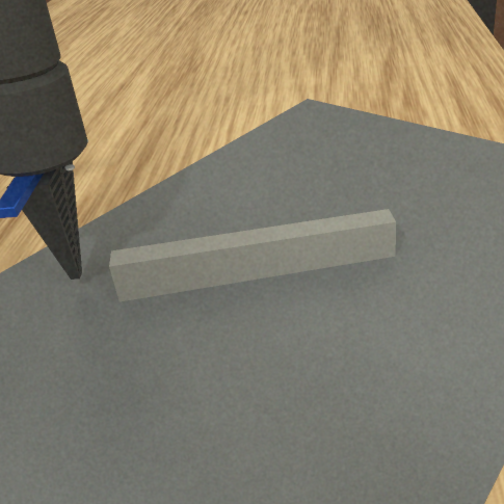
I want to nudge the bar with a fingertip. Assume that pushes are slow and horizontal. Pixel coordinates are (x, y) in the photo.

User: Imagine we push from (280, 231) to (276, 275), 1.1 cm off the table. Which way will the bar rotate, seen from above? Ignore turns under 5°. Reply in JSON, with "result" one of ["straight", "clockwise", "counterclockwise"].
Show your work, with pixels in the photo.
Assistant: In the photo, it goes mostly down.
The center of mass is at (258, 253). Projected to the push's height, it's at (259, 257).
The push's line passes right of the center of mass.
Pushing down, right of the center of mass, turns it clockwise.
Answer: {"result": "clockwise"}
